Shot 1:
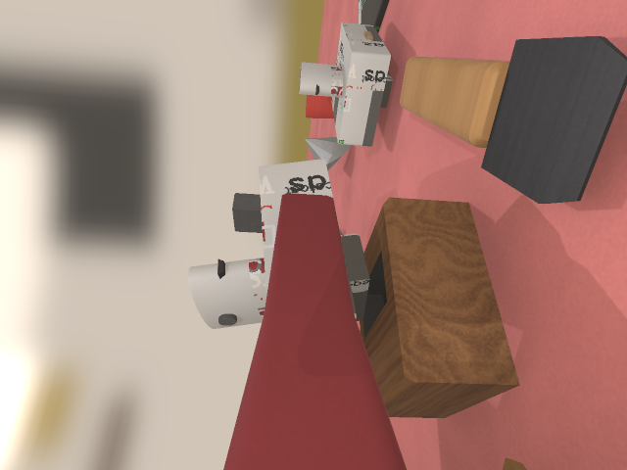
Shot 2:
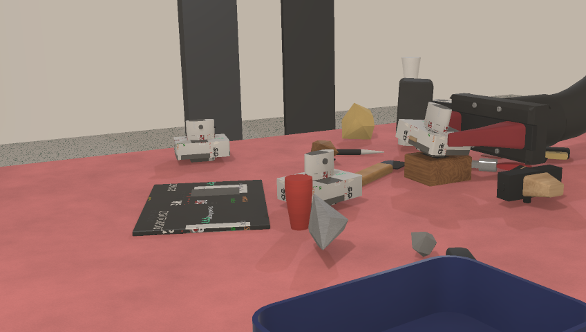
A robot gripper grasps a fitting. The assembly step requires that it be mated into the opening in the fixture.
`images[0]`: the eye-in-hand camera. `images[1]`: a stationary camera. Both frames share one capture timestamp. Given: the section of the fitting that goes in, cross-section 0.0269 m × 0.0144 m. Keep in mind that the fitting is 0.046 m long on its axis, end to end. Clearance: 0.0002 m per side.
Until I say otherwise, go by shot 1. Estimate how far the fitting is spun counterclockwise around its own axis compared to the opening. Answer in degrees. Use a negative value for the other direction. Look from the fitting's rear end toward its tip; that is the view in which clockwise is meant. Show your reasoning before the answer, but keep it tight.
Across its tip, its midline runs from (357, 259) to (366, 300)
Matched to the opening, that would run from (357, 258) to (366, 300)
So it's rolled about 1° counterclockwise
Final answer: 1

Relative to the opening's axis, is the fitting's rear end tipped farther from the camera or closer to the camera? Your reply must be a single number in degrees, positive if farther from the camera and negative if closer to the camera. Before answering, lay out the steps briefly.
If it were straight, the fitting would be seen about 78° from end-on
It's seen about 82° from end-on
Its rear end leans 82 - 78 = 4° farther from the camera, so its tip points closer to the camera
Final answer: 4

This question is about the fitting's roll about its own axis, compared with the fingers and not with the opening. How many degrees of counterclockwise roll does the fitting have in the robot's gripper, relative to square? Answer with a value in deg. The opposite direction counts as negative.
1

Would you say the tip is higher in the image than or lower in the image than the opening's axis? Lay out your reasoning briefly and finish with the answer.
Tip at (361, 279), opening at (372, 297)
Gap along the axis ≈ 2.8 mm
Pushed straight in, it lands at (371, 279)
Its miss has a component of 17.6 px up in the image
Scale that way ≈ 3.51 px/mm
Offset = 17.6 / 3.51 = 5.0 mm
Final answer: Higher

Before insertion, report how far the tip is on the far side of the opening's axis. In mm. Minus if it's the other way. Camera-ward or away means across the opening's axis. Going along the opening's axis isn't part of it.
2.2

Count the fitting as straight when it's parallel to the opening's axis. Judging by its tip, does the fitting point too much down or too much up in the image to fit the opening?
up
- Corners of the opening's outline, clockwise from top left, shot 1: (381, 250), (387, 301), (364, 338), (361, 294)
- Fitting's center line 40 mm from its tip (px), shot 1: (224, 297)
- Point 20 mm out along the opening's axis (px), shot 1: (302, 294)
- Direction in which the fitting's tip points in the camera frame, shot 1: [0.99, -0.13, 0.03]
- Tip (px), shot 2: (429, 152)
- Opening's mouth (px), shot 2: (434, 155)
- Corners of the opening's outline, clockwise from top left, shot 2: (419, 153), (432, 151), (449, 156), (437, 158)
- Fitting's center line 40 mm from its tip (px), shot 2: (438, 111)
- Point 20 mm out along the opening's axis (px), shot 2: (435, 134)
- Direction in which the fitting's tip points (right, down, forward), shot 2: [-0.15, 0.95, 0.29]
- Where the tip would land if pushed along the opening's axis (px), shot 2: (429, 155)
